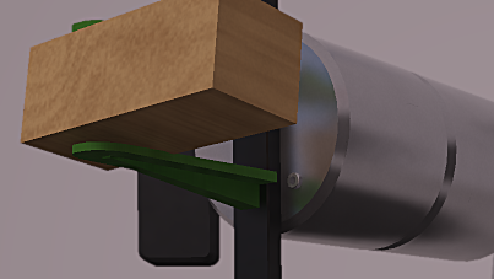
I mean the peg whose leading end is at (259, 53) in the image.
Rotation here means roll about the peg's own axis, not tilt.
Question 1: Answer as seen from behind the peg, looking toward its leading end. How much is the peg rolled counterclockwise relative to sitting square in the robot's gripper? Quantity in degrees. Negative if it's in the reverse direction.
8.0
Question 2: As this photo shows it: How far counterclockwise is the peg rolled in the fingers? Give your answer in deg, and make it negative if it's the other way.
-8.0
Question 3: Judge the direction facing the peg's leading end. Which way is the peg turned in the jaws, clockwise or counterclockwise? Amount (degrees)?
8.0° clockwise
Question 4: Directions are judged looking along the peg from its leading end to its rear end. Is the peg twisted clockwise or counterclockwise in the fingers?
clockwise
